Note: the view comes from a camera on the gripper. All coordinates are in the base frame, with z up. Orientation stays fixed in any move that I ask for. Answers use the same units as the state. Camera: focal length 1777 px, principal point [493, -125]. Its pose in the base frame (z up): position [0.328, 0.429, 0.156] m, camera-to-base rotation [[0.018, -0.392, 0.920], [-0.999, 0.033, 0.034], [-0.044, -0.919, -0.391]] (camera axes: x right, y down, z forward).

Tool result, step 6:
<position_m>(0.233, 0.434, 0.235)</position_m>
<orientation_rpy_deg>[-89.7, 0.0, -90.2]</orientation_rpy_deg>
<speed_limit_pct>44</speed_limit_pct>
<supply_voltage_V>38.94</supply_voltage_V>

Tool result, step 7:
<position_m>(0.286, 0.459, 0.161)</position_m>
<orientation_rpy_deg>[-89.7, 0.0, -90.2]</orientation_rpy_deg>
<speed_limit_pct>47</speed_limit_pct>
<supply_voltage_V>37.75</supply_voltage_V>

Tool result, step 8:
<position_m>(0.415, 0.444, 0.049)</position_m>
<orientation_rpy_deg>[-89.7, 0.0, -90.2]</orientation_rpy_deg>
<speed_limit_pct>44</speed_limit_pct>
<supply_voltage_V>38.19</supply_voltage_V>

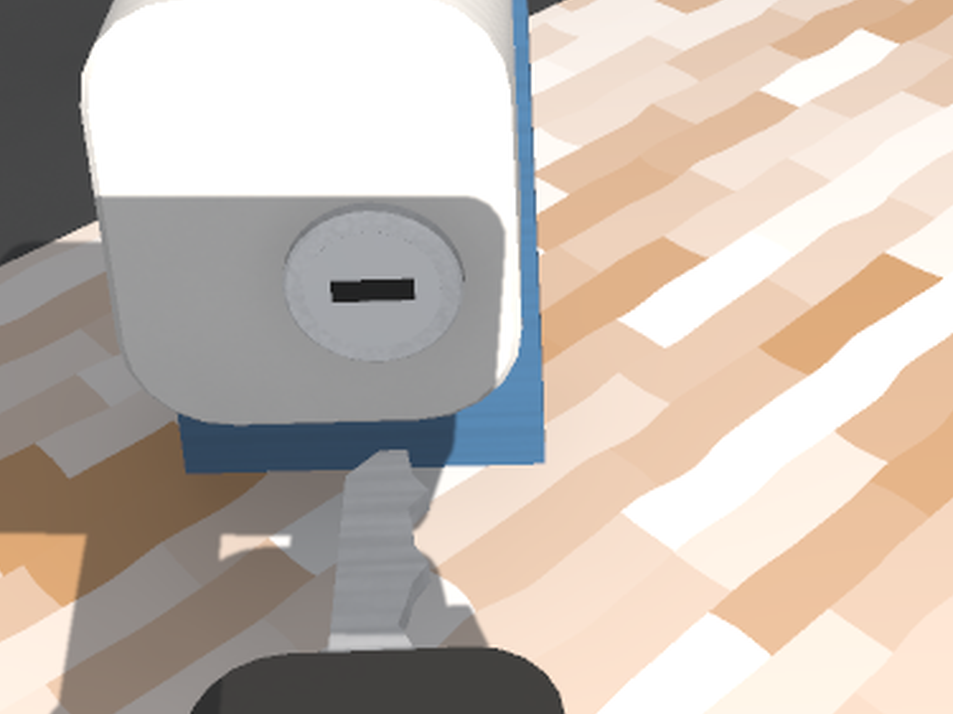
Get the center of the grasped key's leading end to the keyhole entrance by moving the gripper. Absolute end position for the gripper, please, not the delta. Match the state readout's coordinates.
(0.440, 0.448, 0.049)
